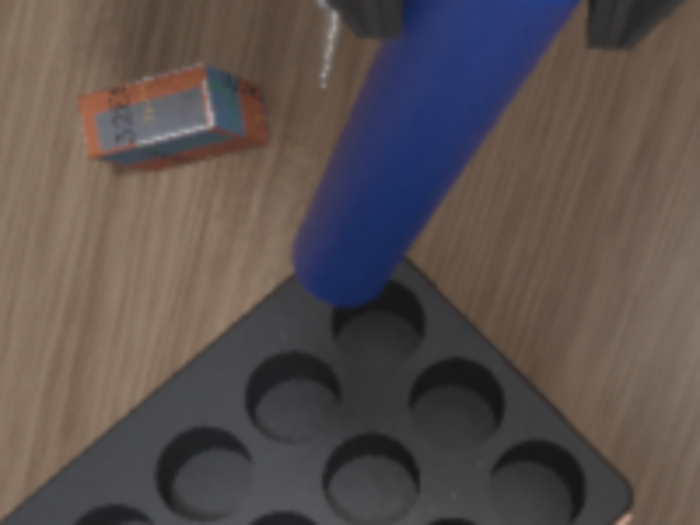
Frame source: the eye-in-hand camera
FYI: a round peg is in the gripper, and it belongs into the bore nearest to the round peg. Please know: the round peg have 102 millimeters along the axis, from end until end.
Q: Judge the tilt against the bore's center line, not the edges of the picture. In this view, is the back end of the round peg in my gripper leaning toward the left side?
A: No
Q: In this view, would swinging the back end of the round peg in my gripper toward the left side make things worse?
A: No
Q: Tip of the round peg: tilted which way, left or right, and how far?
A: 14° to the left
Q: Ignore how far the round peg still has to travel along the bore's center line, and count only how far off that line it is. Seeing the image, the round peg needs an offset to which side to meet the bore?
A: The right
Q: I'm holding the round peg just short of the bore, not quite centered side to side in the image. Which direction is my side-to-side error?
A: Leftward.
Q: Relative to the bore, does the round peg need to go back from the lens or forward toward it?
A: Back from the lens, 2.5 mm.
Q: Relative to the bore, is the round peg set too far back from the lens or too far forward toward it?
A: Too far forward toward the lens, 2.5 mm.
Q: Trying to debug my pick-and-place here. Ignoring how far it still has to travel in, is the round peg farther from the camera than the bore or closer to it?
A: Closer
